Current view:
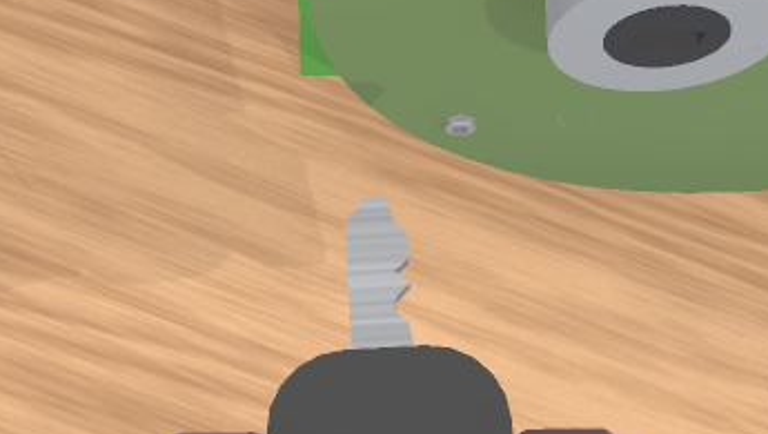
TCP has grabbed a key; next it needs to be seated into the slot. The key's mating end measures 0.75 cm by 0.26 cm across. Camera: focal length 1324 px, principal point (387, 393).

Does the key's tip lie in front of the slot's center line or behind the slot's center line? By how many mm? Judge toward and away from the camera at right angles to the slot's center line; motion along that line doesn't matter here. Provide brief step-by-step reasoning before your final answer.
Leading end at (375, 201), slot at (666, 37)
Gap along the axis ≈ 11.8 mm
Pushed straight in, it lands at (374, 107)
Its miss has a component of 52.5 px away from the viewer
Scale that way ≈ 4.1 px/mm
Offset = 52.5 / 4.1 = 12.8 mm
Answer: behind, 12.8 mm
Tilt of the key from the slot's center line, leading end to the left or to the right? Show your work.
Leading end at (375, 201)
20 mm back along its center line: (385, 366)
If it were straight, that would be at (377, 366)
The difference has a component of 8.2 px to the right
At about 8.77 px/mm, that's 8.2 / 8.77 = 0.9 mm
Its back end leans asin(0.9 / 20) = 3° that way, so its leading end points to the left
Answer: left
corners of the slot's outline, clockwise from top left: (633, 30), (706, 31), (698, 44), (627, 43)
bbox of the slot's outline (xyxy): [627, 30, 706, 44]
